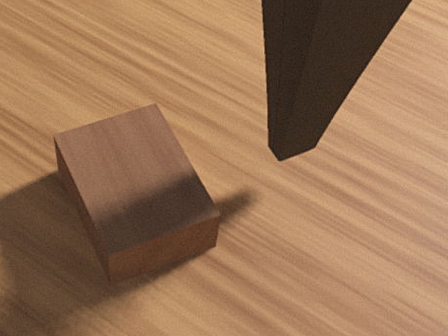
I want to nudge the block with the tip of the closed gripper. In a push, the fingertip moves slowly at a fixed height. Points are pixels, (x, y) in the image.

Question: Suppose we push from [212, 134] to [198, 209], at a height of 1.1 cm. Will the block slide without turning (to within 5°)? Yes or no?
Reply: No

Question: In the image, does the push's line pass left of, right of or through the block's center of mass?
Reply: Right of it
